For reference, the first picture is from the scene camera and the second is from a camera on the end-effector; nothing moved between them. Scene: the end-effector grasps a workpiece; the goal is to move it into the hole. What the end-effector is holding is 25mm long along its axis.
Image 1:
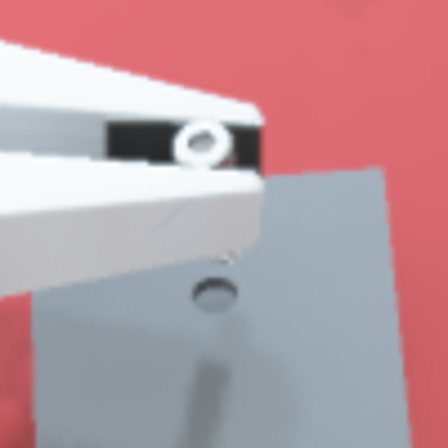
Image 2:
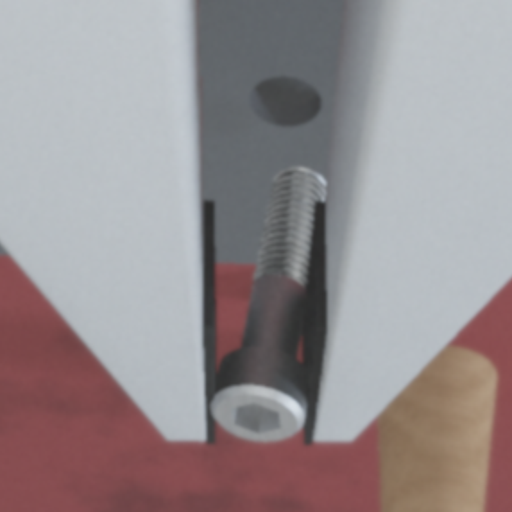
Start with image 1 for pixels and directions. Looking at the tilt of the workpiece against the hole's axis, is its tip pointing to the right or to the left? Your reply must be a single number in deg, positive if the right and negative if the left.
4.7
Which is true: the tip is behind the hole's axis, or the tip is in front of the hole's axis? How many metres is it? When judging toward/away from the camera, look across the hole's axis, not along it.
behind, 0.0018 m
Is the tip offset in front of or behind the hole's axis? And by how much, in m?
behind, 0.0018 m
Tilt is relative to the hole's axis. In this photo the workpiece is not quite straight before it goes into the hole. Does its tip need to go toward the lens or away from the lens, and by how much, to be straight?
Toward the lens, 4.4°
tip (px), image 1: (224, 249)
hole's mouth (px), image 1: (214, 295)
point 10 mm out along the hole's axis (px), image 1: (211, 249)
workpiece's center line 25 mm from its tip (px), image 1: (202, 143)
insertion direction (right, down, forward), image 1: [0.06, 0.59, 0.81]
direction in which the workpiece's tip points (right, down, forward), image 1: [0.14, 0.52, 0.85]
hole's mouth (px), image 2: (285, 102)
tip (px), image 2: (300, 184)
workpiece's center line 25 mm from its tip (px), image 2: (256, 417)
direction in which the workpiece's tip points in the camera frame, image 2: [0.16, -0.87, 0.47]
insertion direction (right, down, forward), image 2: [0.08, -0.91, 0.40]
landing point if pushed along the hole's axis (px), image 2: (305, 116)
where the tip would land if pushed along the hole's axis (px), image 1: (227, 284)
